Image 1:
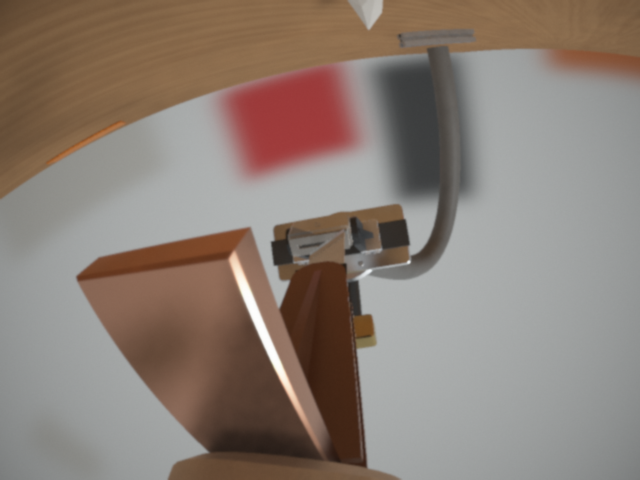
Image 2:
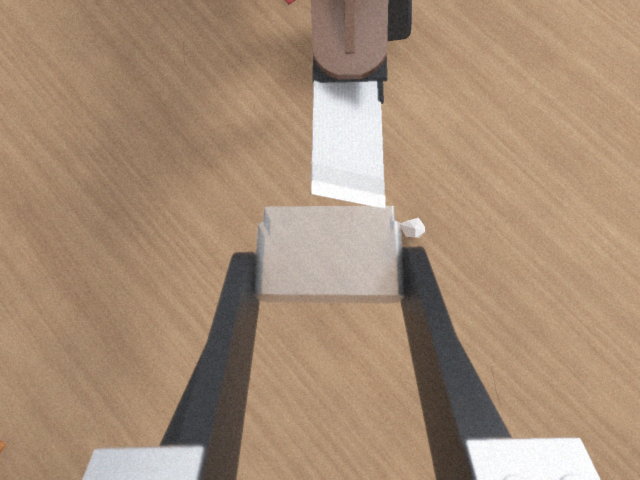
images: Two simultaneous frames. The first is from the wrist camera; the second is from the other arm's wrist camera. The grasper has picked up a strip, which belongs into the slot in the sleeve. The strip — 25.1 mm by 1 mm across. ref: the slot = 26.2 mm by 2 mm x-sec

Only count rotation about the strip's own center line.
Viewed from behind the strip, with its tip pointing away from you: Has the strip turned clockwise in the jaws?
no
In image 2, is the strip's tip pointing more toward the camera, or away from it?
toward
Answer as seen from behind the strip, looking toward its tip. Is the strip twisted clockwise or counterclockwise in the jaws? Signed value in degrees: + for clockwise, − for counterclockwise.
-28
